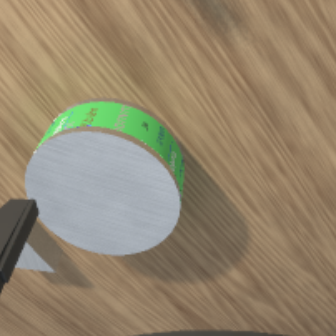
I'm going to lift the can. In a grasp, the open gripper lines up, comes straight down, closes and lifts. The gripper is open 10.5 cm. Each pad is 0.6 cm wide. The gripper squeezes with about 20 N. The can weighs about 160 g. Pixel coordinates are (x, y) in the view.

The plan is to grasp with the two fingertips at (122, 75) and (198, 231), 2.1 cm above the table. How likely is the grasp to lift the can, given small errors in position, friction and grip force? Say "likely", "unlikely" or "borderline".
unlikely
